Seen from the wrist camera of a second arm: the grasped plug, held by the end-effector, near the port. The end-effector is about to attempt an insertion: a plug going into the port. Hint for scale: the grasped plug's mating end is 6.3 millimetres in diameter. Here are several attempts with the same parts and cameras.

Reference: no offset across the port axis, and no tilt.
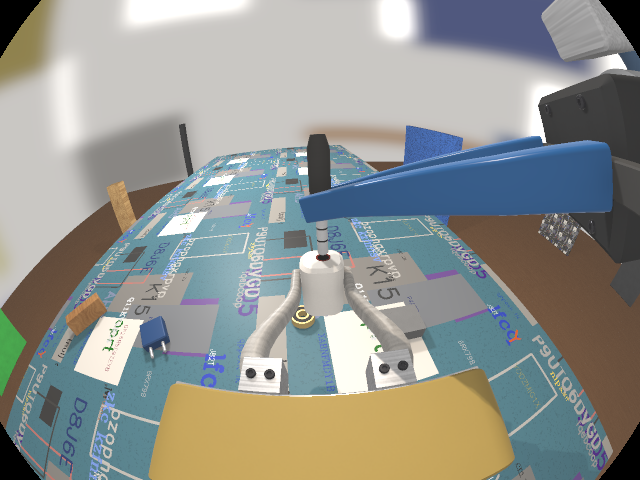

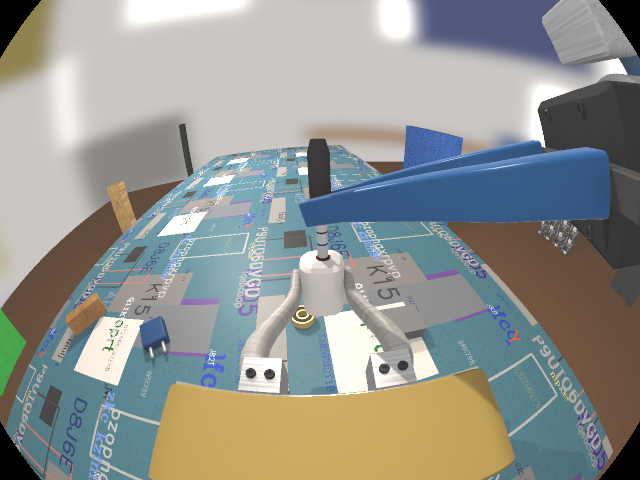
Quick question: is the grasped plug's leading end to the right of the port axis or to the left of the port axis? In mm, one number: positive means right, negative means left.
0
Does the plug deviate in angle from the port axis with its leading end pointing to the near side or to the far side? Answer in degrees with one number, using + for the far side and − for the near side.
0
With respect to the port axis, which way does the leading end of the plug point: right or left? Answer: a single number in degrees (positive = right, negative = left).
0
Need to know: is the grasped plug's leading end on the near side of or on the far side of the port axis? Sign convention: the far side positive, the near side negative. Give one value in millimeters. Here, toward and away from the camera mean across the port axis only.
0
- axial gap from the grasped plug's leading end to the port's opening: 0 mm

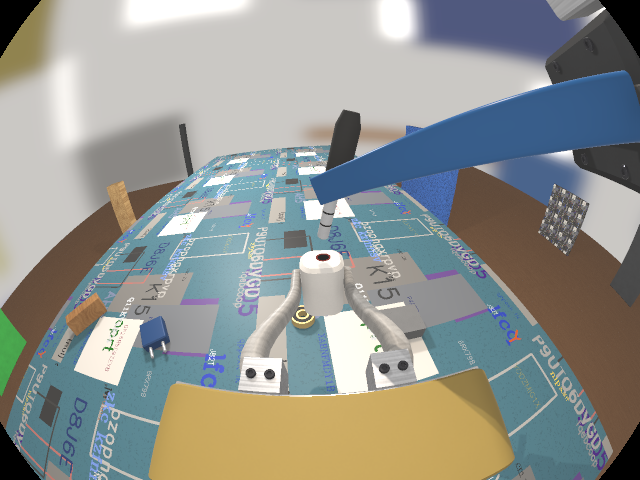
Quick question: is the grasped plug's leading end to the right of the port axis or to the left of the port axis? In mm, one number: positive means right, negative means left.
0
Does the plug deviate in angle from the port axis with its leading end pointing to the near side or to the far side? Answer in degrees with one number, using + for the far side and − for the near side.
10
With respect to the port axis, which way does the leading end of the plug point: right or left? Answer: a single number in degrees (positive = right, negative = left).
-13
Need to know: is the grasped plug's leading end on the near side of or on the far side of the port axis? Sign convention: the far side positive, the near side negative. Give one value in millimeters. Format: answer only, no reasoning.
-4
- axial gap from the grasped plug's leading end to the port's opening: 15 mm

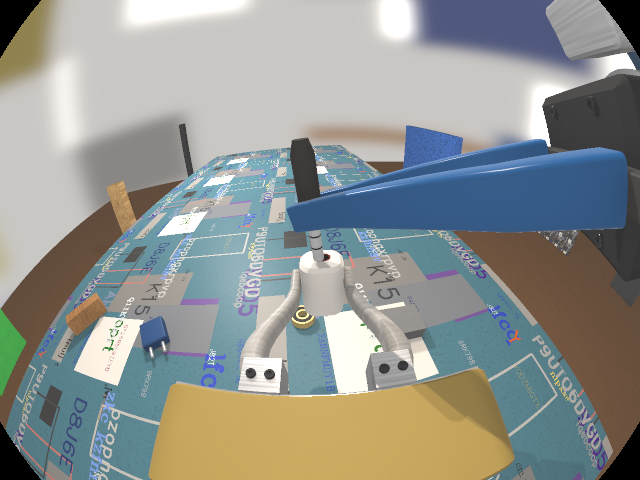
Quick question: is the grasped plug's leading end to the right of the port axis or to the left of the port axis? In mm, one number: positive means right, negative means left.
-3
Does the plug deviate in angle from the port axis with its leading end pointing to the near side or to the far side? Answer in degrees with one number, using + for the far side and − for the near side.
5
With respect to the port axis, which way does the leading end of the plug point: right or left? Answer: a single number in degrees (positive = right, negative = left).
5
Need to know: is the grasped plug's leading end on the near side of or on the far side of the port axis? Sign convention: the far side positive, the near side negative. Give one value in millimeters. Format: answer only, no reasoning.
-5
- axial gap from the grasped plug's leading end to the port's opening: 1 mm

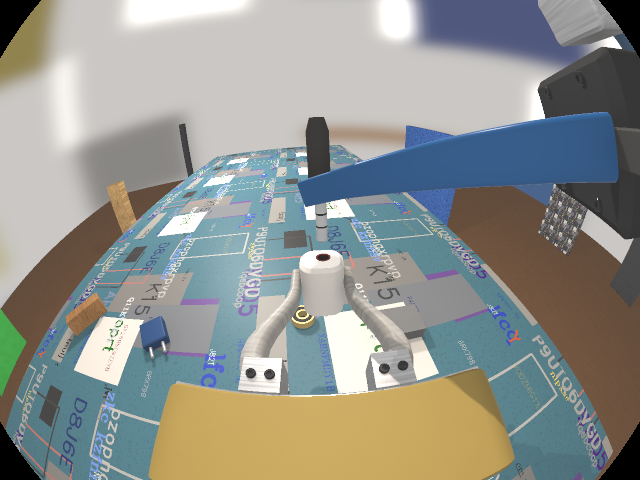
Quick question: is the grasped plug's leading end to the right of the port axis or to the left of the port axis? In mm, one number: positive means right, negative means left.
0
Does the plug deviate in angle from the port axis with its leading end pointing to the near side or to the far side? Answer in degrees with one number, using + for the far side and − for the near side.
0
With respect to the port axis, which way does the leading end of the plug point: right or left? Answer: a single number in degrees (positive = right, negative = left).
0
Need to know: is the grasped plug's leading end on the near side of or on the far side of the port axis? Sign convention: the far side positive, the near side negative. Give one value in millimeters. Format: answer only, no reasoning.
0
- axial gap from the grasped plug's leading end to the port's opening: 11 mm
